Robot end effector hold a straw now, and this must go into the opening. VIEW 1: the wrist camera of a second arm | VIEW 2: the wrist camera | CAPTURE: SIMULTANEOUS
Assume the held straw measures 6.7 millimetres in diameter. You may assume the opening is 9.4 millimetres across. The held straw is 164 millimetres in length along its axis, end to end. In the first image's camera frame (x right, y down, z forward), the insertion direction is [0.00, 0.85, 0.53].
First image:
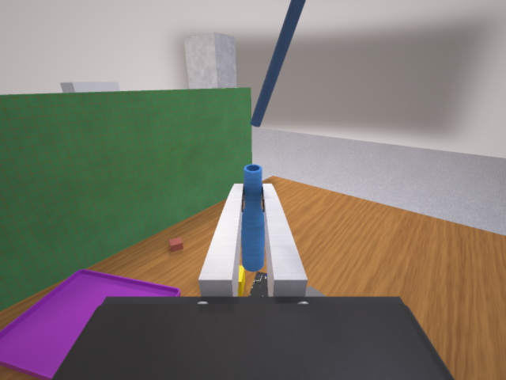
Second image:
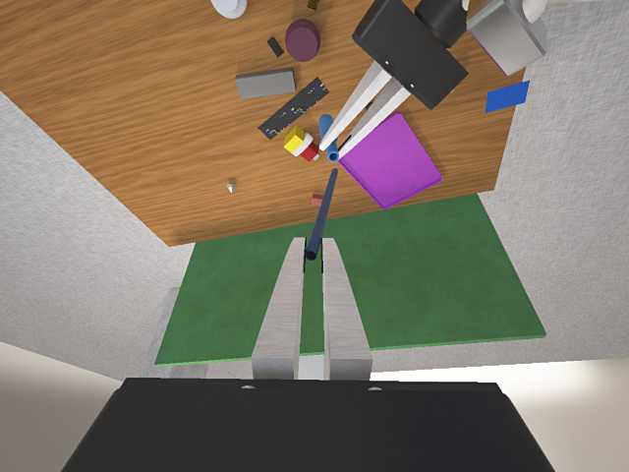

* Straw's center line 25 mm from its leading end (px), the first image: [269, 84]
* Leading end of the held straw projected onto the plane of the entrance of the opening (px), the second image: [332, 156]
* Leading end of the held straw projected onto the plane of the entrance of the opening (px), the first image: [254, 167]
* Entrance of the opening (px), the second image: [333, 156]
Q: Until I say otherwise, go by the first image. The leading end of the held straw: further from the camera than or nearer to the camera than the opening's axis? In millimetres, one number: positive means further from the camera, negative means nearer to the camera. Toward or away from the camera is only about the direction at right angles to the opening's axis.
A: 0.9
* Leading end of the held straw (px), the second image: [335, 171]
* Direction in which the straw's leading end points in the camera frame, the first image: [-0.31, 0.75, 0.58]
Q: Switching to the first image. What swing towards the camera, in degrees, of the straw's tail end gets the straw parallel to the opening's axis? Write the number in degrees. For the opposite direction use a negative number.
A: -6
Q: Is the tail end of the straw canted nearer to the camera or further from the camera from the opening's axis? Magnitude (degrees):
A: Nearer, 6 degrees
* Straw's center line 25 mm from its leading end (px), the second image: [332, 178]
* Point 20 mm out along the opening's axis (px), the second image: [335, 166]
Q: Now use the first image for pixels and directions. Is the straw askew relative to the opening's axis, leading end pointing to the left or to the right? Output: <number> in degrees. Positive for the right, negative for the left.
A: -18
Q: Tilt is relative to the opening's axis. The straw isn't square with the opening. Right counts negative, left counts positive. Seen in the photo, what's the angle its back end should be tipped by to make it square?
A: 18°
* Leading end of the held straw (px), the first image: [255, 124]
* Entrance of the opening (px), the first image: [253, 167]
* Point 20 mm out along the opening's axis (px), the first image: [253, 140]
